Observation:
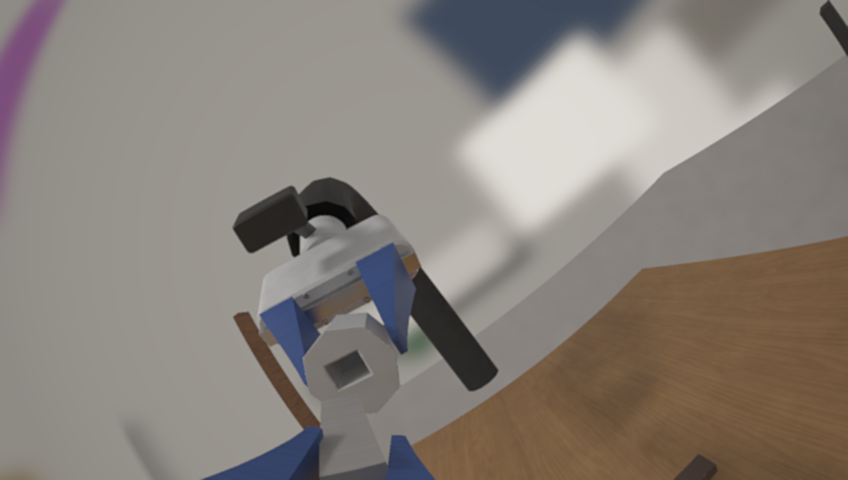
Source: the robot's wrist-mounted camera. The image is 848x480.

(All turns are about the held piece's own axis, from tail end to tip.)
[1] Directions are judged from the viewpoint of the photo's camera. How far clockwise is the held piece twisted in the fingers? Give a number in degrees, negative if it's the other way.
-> -15
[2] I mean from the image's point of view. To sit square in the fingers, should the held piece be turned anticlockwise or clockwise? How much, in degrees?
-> Clockwise, 15°
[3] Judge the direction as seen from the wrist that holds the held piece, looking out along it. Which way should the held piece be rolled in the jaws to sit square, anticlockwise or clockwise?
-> Clockwise
